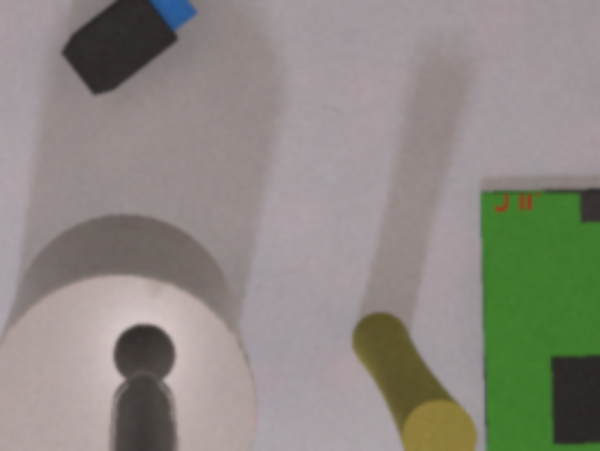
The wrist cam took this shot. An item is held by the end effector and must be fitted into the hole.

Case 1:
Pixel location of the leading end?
(143, 374)
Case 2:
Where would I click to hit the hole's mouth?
(144, 354)
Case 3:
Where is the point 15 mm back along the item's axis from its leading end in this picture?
(143, 408)
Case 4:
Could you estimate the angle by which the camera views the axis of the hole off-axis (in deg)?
28
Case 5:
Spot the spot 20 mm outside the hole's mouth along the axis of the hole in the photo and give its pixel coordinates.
(144, 397)
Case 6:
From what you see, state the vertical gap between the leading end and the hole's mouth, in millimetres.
9.8
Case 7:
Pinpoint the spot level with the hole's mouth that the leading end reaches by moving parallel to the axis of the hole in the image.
(143, 354)
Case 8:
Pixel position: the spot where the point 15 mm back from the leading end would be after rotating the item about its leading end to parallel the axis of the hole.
(143, 409)
